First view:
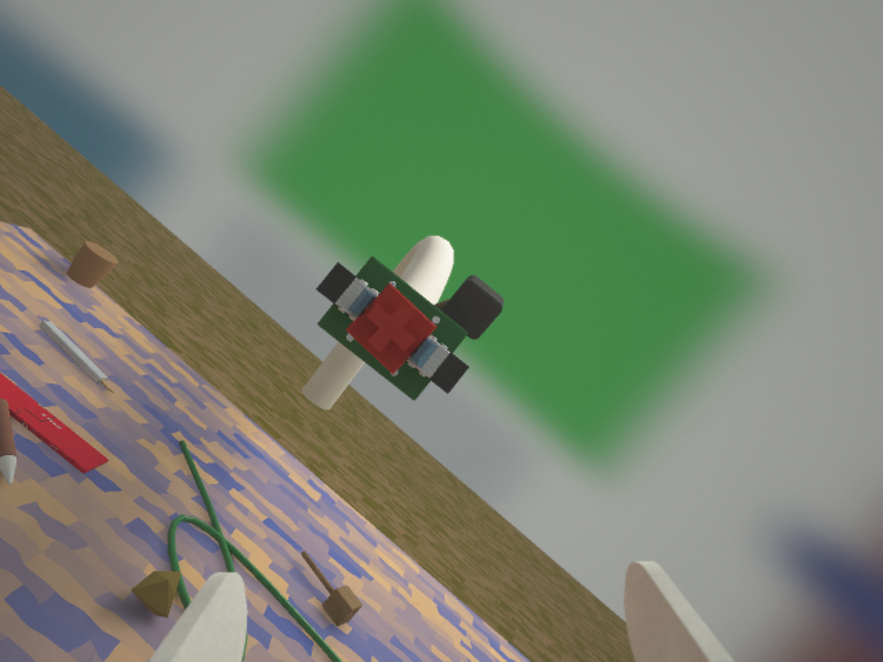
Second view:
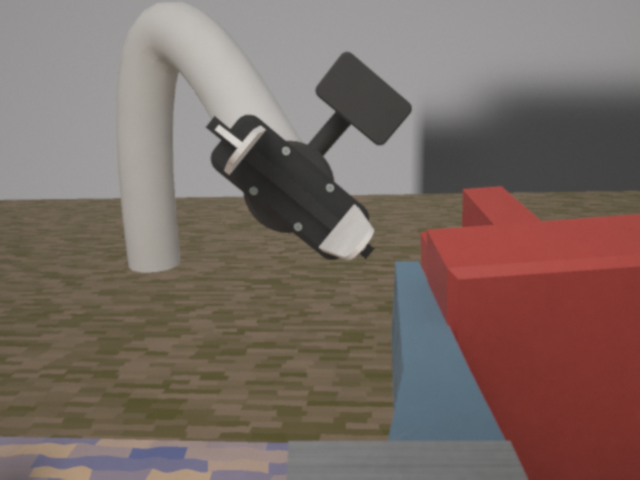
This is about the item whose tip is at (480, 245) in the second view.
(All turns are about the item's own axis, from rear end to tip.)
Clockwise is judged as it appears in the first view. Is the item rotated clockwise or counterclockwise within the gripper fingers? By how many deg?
clockwise, 5°
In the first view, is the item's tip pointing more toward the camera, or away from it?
toward
